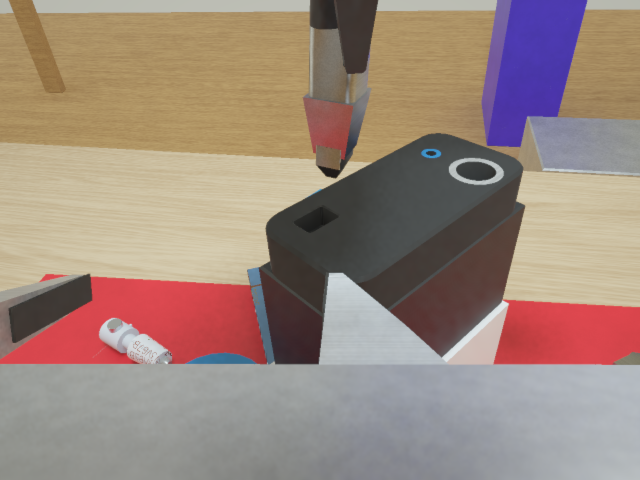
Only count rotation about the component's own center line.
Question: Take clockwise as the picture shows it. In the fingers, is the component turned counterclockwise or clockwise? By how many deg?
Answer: 25.4° clockwise

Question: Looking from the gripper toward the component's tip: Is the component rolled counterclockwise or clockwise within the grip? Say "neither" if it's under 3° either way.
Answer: clockwise

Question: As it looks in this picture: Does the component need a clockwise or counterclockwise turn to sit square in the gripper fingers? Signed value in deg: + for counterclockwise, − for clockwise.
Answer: 25.4

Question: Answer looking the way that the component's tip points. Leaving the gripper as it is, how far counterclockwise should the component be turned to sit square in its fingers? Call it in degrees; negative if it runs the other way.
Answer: 25.4
